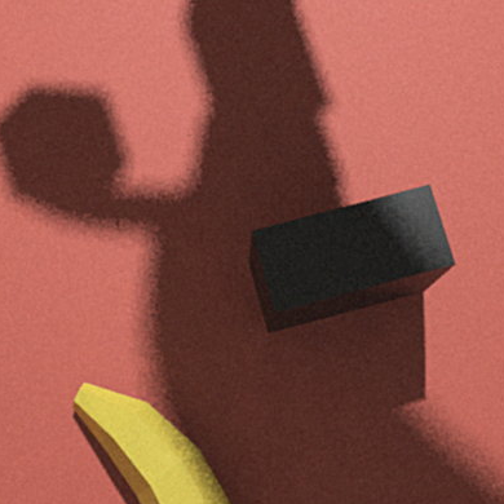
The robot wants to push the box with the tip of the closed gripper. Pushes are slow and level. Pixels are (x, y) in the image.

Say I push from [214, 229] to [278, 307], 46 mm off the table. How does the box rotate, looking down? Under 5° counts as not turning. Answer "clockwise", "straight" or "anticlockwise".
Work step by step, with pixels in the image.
In the image, it goes mostly down.
The center of mass is at [344, 263]. Projected to the push's height, it's at [347, 257].
The push's line passes left of the center of mass.
Pushing down, left of the center of mass, turns it counterclockwise.
Answer: anticlockwise
